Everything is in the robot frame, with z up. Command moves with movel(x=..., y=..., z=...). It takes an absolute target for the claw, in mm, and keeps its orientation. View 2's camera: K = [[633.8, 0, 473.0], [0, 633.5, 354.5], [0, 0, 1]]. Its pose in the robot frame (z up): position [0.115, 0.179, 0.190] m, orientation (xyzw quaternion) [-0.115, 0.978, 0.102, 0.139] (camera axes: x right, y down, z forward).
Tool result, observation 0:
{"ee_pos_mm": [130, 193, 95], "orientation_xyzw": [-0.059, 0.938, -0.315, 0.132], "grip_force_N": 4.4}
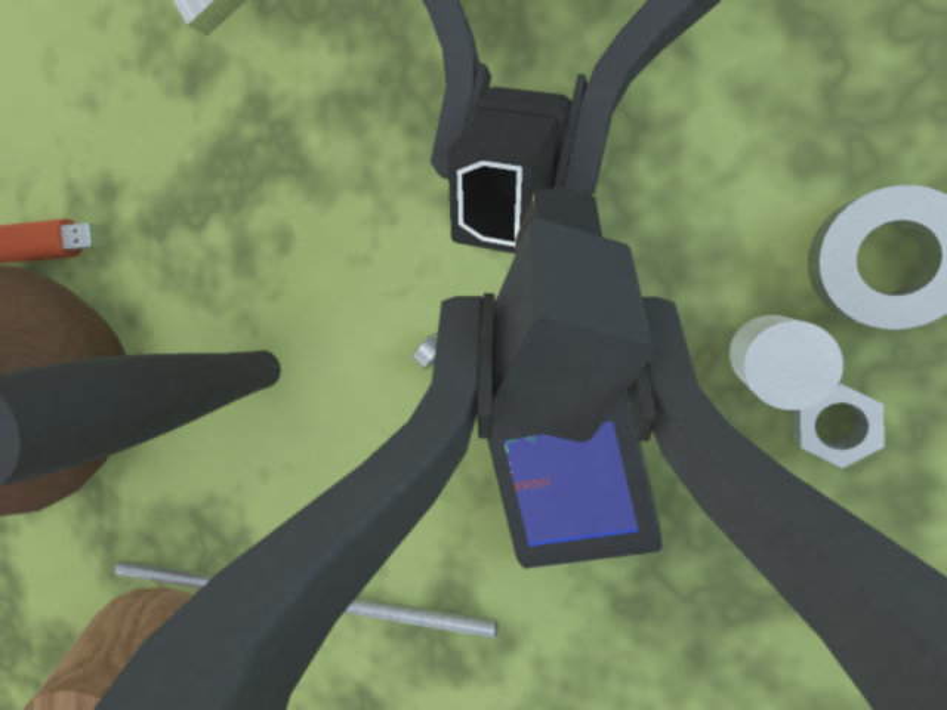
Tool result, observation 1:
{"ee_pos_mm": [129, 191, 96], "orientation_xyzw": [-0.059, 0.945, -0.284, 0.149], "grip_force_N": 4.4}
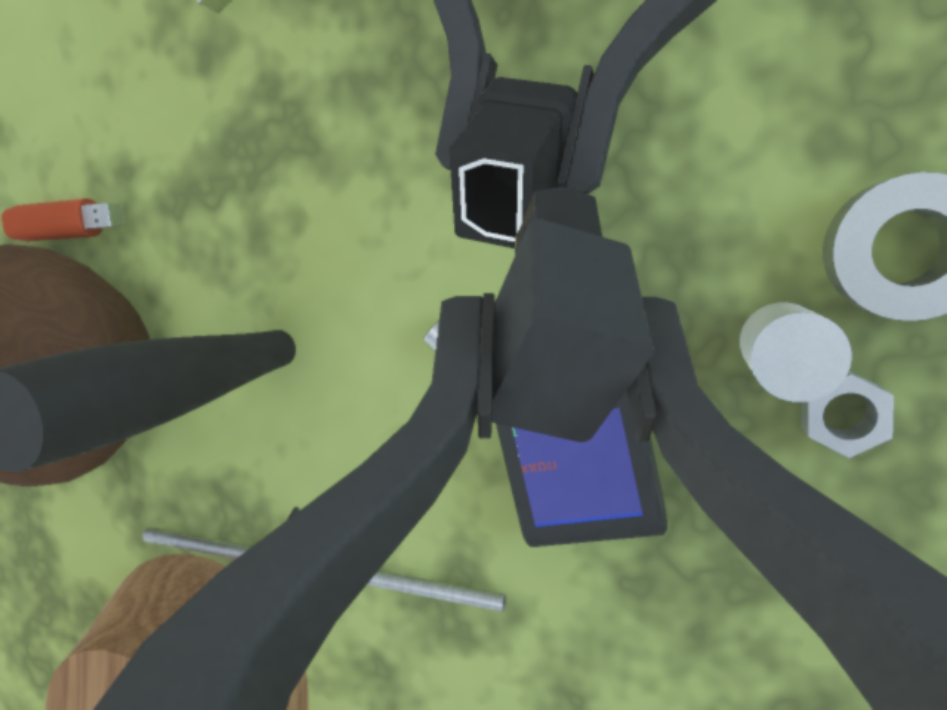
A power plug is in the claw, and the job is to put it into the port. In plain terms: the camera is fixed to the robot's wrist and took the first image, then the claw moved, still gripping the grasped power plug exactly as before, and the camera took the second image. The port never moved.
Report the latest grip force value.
4.4 N

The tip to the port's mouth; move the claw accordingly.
movel(x=142, y=189, z=89)

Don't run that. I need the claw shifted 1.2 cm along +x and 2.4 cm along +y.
movel(x=141, y=215, z=96)
